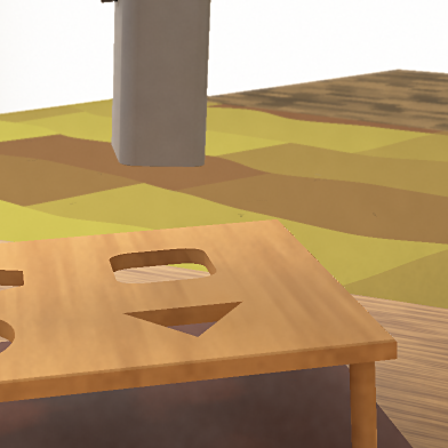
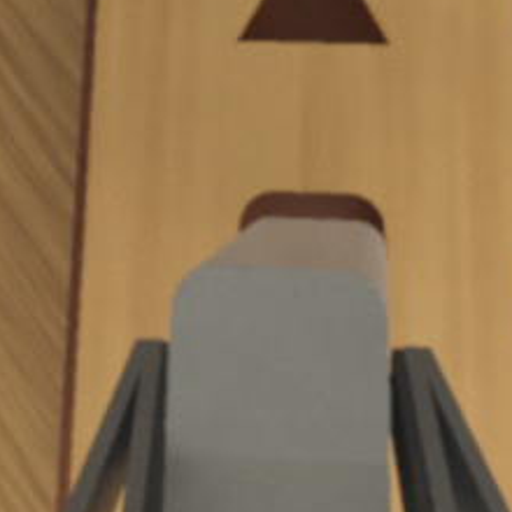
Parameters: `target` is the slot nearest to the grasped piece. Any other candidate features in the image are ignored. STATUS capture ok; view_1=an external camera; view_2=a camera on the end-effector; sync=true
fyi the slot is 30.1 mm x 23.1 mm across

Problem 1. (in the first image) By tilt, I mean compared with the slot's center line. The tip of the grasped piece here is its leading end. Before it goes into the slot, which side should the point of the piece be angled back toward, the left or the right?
It should be angled back toward the right.

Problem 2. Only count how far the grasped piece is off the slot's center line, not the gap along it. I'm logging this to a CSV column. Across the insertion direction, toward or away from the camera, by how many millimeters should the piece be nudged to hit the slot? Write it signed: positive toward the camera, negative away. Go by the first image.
-1.5

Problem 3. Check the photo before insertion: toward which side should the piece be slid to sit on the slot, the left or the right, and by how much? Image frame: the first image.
The left, 0.7 mm

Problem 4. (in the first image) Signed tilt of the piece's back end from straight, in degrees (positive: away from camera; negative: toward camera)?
-3°

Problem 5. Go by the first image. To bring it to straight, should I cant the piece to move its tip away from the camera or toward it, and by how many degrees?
Tip toward the camera, 3°

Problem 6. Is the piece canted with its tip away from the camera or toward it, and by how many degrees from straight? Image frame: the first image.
Tip away from the camera, 3°
